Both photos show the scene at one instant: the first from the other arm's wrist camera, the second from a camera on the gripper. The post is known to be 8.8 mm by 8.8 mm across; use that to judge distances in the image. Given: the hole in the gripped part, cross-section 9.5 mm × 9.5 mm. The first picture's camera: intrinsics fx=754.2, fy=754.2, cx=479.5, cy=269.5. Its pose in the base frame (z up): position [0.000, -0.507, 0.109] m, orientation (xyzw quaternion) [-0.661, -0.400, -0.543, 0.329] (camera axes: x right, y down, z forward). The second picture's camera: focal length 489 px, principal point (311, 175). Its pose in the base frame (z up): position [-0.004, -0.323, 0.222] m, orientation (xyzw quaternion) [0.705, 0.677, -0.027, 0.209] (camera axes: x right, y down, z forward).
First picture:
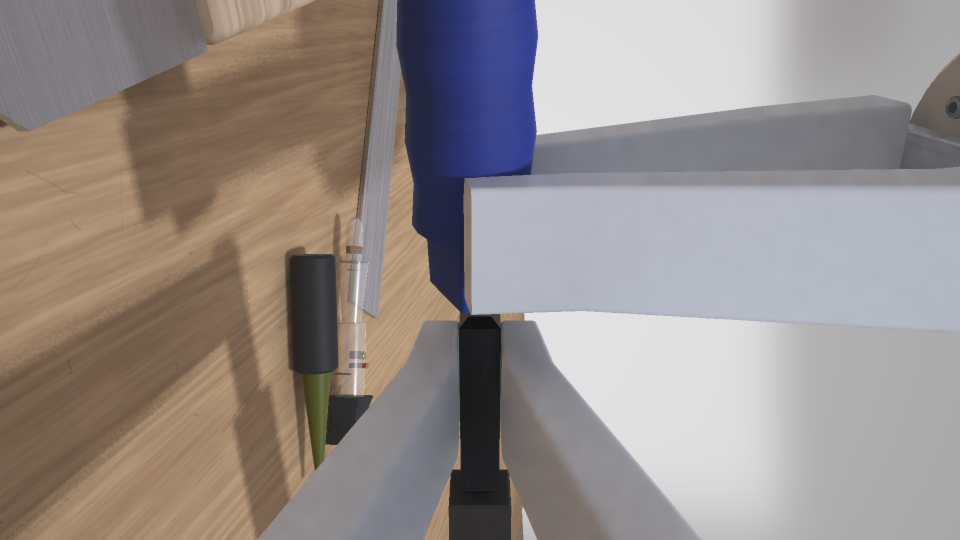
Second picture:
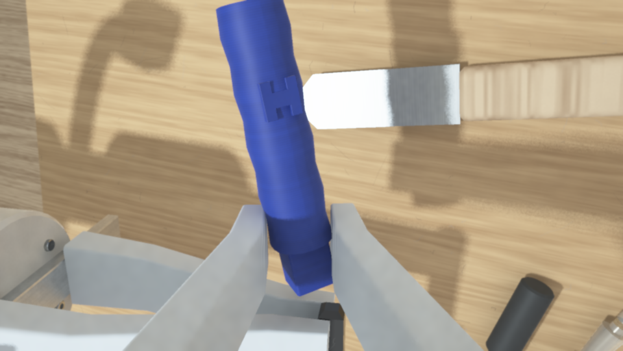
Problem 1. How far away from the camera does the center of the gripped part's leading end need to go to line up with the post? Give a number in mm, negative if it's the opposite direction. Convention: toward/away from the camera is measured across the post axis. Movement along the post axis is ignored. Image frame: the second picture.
-2
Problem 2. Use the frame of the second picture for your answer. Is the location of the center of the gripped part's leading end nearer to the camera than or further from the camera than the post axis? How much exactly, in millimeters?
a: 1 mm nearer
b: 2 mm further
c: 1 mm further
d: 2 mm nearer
b
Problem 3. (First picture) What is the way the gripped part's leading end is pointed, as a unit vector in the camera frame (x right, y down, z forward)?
[0.03, 0.84, 0.55]
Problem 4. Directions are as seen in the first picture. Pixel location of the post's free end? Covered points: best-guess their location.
(479, 311)
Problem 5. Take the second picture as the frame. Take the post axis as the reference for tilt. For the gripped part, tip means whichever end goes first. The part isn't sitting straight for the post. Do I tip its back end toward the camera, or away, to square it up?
Toward
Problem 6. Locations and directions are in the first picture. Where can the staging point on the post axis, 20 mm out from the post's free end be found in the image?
(479, 222)
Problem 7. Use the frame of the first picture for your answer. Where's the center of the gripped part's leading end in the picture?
(476, 286)
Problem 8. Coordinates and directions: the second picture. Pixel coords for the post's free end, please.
(332, 306)
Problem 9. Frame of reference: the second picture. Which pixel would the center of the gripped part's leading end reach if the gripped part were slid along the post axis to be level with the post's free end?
(310, 303)
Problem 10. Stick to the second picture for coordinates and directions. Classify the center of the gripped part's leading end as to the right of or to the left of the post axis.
left
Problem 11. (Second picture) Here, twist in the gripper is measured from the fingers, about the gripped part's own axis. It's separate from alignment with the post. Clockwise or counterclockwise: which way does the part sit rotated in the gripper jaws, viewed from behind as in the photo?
Counterclockwise
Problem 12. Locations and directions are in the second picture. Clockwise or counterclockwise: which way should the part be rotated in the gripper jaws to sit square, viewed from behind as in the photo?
Clockwise
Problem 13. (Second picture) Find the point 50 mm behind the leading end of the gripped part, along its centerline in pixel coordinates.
(279, 140)
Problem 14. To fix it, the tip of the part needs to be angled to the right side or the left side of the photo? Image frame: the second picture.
It needs to be angled to the left side.
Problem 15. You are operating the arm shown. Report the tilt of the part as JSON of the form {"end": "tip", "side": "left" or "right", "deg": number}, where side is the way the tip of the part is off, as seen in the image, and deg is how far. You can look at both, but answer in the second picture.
{"end": "tip", "side": "right", "deg": 11.1}
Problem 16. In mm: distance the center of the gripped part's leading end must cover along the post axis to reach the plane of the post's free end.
9 mm
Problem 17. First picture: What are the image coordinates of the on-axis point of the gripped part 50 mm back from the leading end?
(467, 34)
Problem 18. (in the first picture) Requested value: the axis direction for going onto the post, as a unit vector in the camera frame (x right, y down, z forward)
[0.00, 0.93, 0.37]
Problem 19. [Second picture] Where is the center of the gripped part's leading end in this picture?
(310, 281)
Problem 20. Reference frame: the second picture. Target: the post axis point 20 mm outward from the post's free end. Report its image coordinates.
(332, 255)
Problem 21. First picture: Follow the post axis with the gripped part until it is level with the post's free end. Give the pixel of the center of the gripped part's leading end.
(476, 327)
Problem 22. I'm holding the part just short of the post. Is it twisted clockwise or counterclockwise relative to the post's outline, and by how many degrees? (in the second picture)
Counterclockwise, 30.5 degrees.
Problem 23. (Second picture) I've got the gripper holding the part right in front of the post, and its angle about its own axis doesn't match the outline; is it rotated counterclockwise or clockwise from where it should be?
It's rotated 30.5° counterclockwise from where it should be.
